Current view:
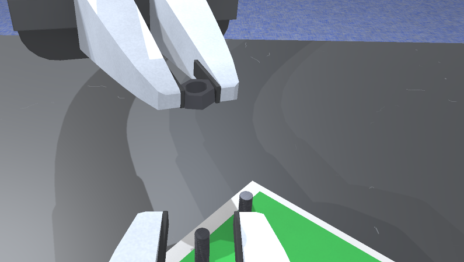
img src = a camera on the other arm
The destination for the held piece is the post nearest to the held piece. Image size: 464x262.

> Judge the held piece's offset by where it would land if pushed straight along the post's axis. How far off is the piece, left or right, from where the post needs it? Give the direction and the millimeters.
1.6 mm left
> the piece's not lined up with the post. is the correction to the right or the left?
to the right
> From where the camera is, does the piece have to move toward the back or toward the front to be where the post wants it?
front
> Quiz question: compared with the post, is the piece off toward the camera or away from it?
Away from it
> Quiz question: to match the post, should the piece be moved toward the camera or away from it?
Toward it
